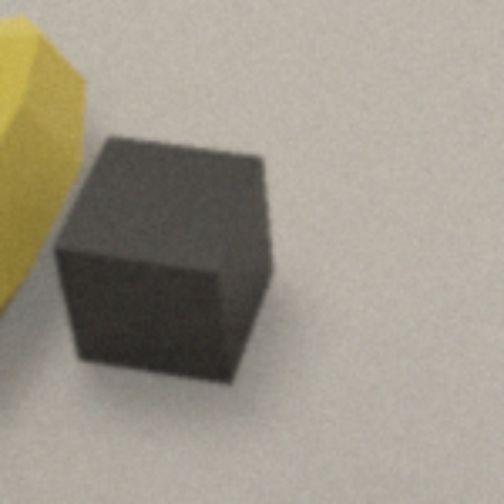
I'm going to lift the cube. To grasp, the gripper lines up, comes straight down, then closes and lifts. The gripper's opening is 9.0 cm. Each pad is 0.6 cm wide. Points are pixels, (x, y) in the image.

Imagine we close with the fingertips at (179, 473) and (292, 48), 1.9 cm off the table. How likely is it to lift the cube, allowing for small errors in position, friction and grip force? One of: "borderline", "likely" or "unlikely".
borderline
